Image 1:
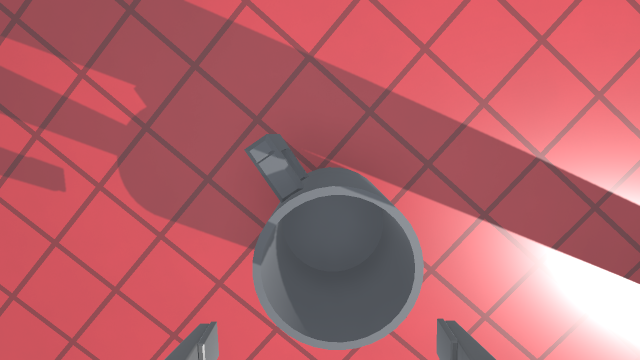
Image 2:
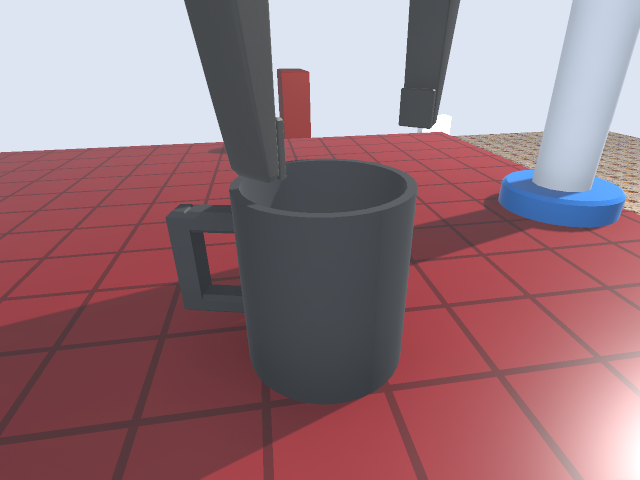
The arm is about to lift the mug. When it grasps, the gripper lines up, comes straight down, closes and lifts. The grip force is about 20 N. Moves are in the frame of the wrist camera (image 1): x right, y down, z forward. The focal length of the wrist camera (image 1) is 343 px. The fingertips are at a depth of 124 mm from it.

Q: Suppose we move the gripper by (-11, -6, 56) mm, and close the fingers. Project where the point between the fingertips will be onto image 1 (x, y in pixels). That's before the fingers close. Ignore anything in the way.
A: (303, 276)

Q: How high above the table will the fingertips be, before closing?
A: 39 mm

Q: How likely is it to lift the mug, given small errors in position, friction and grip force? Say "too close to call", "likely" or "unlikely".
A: unlikely

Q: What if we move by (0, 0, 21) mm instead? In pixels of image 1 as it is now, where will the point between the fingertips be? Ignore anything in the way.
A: (325, 313)

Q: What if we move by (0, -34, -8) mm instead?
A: (327, 249)

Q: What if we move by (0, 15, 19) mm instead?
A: (326, 352)

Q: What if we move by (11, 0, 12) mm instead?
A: (354, 323)

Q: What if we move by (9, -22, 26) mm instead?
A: (346, 258)

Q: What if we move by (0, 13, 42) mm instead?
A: (325, 323)

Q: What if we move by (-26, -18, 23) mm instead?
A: (264, 270)
